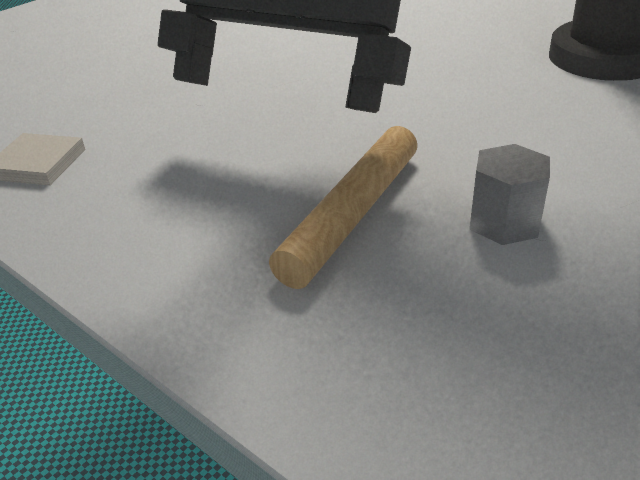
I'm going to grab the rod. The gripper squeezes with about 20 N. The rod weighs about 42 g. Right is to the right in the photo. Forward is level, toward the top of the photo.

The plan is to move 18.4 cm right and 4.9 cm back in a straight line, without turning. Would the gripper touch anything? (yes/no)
no
